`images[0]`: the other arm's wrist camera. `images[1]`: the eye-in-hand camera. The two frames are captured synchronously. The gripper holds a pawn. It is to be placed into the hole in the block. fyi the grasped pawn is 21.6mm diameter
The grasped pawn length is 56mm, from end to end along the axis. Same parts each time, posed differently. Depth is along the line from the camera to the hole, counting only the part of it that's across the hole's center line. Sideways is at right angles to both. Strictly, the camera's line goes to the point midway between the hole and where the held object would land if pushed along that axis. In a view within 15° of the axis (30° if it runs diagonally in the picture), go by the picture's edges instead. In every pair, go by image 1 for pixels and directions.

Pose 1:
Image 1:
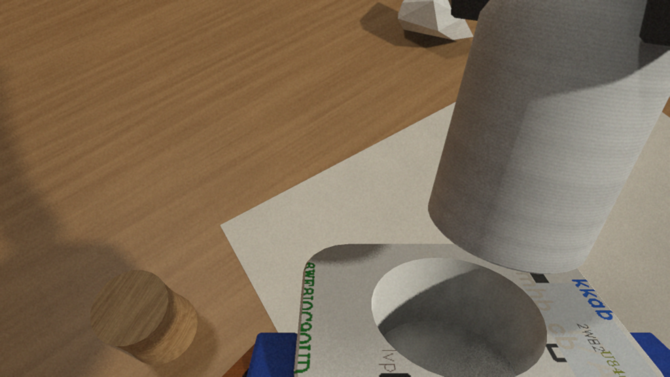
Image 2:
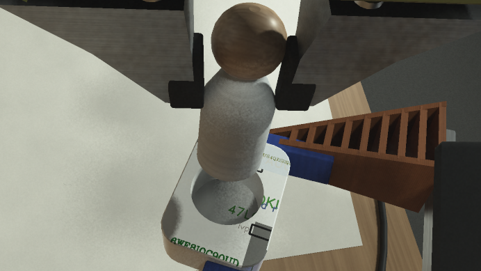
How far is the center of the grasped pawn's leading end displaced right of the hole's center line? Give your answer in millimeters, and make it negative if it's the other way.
+4.1
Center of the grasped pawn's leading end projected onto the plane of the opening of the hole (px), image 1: (486, 299)

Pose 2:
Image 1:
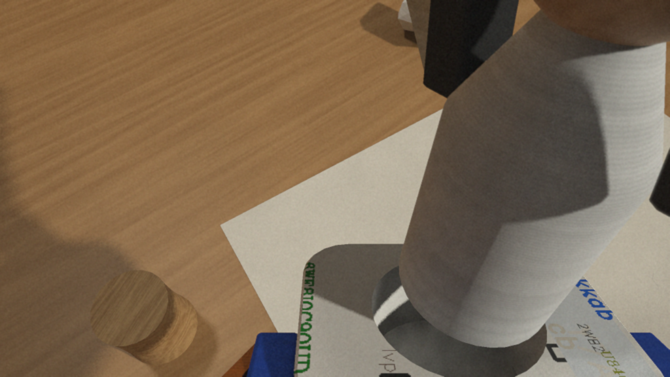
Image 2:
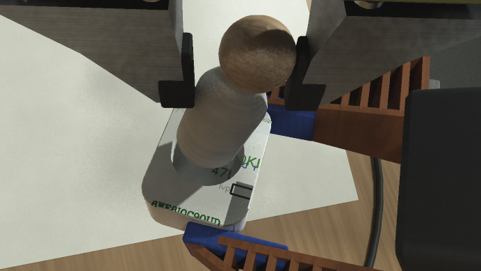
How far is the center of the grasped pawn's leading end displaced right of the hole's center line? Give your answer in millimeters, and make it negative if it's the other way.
+1.4
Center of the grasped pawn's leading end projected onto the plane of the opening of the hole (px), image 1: (465, 306)
